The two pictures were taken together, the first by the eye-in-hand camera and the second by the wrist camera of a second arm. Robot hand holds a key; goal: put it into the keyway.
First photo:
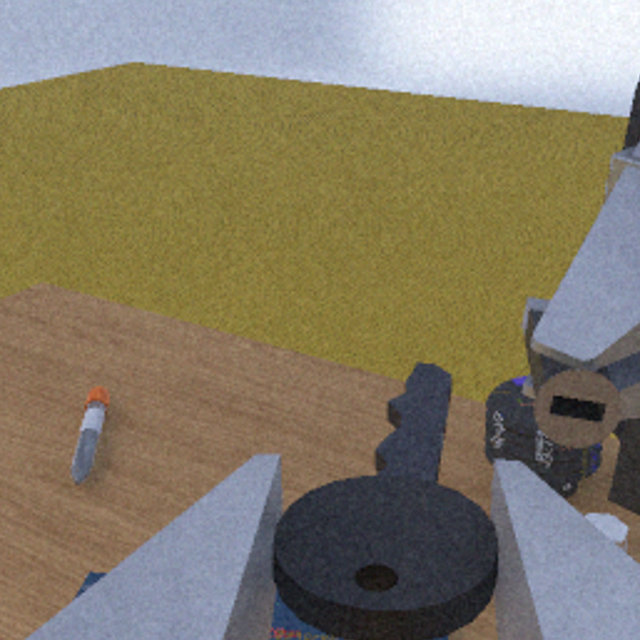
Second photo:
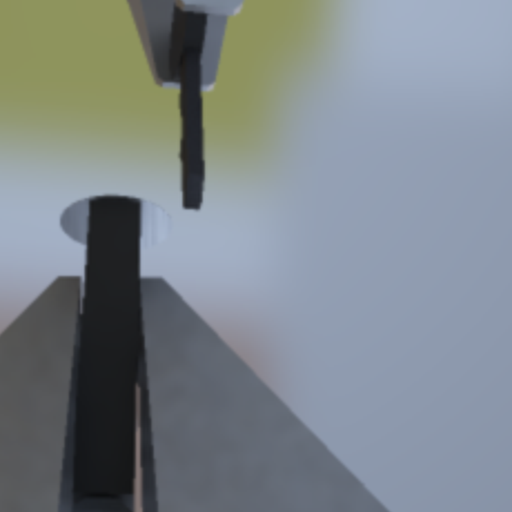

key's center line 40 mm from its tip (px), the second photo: (188, 25)
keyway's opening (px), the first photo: (577, 408)
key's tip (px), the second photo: (192, 205)
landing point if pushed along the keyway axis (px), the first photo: (427, 320)
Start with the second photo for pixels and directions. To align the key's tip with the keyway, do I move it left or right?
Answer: left
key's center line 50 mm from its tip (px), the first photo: (372, 612)
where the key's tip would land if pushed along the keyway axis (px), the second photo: (194, 316)
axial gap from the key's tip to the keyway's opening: 17.8 mm
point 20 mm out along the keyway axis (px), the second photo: (121, 92)
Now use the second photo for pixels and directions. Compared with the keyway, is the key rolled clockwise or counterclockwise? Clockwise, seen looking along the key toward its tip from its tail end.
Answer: counterclockwise
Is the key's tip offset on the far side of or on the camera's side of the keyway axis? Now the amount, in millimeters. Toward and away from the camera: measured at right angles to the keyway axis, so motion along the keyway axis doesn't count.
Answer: far side, 25.8 mm
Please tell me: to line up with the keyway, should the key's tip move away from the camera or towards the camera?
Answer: towards
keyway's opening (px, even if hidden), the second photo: (116, 224)
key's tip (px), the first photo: (425, 371)
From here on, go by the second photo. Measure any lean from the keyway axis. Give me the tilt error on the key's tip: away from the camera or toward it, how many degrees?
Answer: Toward the camera, 5°
